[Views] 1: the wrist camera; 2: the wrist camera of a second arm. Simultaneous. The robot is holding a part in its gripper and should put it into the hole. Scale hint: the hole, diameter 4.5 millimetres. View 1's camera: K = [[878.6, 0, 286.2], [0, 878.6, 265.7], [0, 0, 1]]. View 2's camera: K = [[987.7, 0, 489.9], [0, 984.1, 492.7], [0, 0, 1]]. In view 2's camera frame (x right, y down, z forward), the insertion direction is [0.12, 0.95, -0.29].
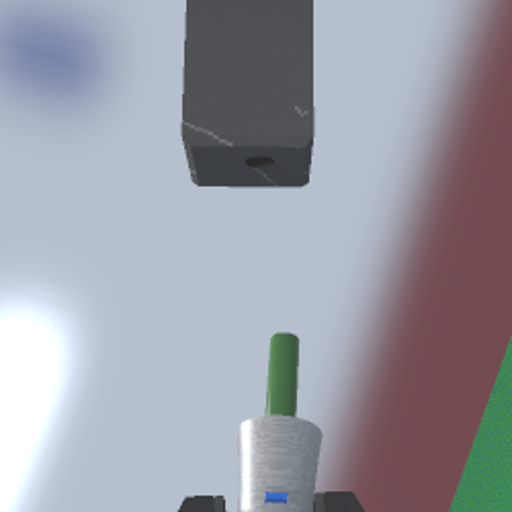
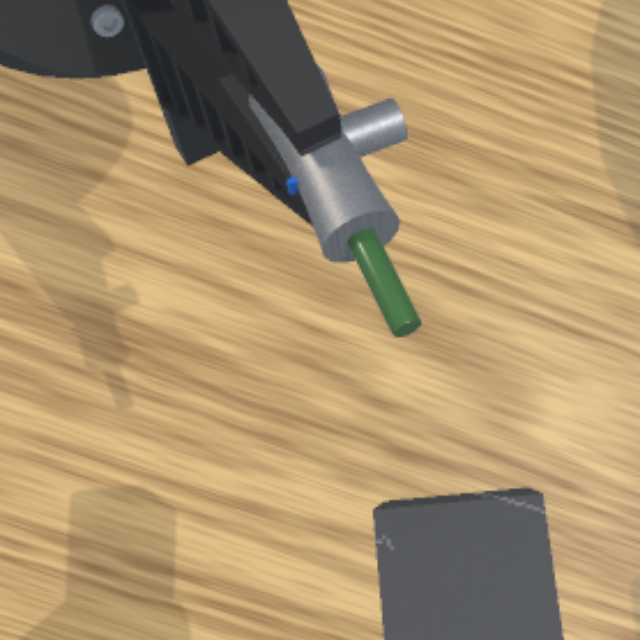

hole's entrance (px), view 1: (260, 162)
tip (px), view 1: (284, 339)
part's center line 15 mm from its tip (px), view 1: (279, 438)
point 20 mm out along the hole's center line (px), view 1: (258, 291)
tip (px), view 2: (407, 329)
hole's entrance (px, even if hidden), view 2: (436, 521)
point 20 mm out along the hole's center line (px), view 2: (419, 366)
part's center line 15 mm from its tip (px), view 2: (359, 233)
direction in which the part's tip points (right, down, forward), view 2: [0.44, 0.88, -0.20]
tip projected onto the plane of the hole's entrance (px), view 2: (428, 530)
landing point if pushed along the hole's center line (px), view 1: (285, 160)
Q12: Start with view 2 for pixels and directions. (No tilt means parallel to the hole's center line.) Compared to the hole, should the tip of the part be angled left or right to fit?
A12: Left.
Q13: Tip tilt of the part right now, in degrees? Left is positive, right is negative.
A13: -19°
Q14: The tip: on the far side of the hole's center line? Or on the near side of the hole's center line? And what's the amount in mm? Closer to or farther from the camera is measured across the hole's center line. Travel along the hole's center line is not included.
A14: 4 mm to the far side
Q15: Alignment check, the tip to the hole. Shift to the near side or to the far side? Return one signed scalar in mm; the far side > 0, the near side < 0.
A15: -4
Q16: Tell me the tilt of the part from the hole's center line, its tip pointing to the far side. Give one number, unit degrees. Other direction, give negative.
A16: +4
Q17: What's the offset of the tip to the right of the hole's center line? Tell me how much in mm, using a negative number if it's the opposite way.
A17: -1
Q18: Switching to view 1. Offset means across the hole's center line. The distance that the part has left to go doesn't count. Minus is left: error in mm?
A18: 4 mm
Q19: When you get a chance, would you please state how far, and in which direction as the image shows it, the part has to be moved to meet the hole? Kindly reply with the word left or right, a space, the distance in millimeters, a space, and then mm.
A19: left 4 mm
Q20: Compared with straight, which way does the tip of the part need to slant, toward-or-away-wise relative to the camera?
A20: Toward the camera
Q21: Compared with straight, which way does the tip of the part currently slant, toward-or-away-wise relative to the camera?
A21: Away from the camera
